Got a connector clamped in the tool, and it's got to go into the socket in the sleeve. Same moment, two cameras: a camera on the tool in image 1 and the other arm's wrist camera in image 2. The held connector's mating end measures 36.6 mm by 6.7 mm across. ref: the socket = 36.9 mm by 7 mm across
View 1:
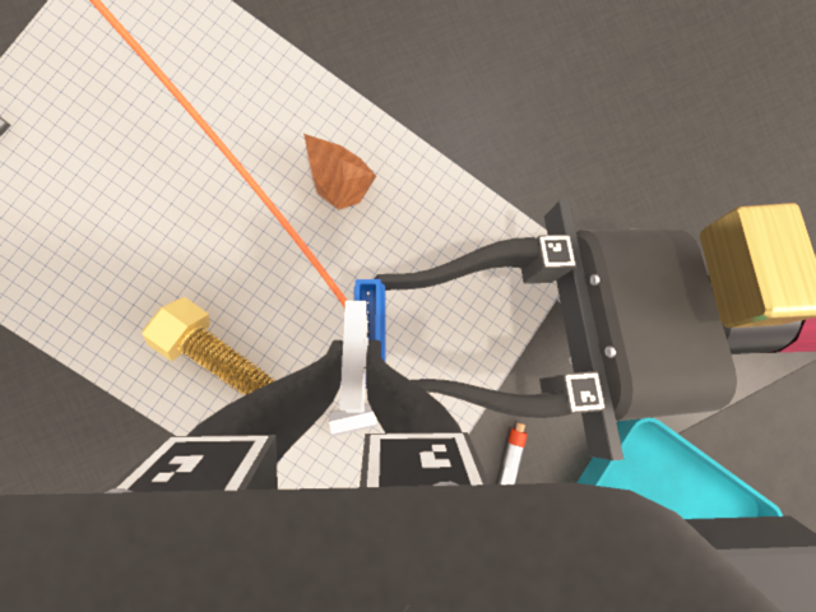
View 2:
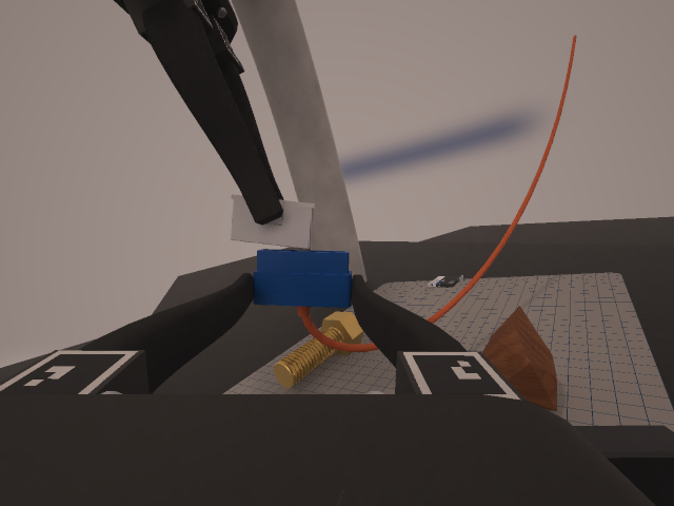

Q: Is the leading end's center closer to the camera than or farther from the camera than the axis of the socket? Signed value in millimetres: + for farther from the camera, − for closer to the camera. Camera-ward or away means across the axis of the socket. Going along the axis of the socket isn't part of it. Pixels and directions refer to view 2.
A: +6.6
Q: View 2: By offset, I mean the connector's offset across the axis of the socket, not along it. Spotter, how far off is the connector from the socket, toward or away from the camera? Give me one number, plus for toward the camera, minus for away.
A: -6.6 mm
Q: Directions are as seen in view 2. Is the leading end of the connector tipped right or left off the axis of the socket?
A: Left
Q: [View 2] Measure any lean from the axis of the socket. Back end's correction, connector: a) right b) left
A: b
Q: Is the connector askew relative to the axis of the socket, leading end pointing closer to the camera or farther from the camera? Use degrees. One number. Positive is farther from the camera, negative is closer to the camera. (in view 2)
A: +3
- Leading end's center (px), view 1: (357, 364)
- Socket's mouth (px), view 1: (367, 326)
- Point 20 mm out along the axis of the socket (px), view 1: (363, 314)
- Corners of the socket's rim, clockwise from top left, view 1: (359, 283), (376, 283), (375, 370), (357, 371)
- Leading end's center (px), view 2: (270, 244)
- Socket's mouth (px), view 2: (304, 250)
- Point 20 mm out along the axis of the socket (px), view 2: (305, 206)
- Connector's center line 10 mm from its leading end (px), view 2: (272, 222)
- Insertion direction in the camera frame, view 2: [-0.02, 1.00, 0.08]
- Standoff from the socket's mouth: 2.5 mm
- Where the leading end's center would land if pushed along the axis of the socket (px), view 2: (270, 249)
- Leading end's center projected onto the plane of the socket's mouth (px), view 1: (357, 365)
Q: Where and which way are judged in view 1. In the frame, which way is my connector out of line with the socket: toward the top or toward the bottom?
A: bottom
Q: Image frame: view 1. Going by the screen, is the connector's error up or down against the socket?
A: The error is down on the screen.
